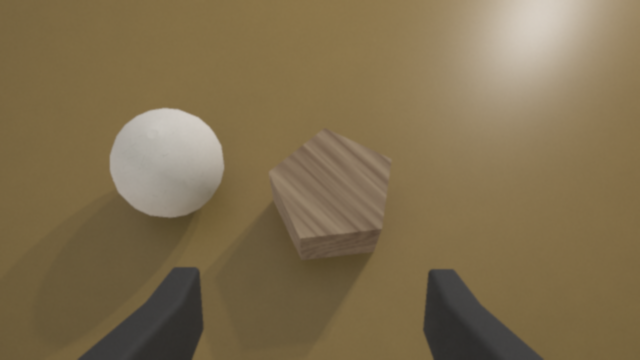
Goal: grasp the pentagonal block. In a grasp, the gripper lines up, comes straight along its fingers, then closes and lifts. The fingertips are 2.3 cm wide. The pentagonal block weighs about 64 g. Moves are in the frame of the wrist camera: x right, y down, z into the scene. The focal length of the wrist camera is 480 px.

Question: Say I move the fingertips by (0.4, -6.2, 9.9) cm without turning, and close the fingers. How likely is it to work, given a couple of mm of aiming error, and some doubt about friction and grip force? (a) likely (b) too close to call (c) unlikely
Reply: c

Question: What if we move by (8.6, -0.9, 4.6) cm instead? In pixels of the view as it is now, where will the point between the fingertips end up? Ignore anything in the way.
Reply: (529, 248)

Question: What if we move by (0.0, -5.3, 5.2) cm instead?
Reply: (315, 141)
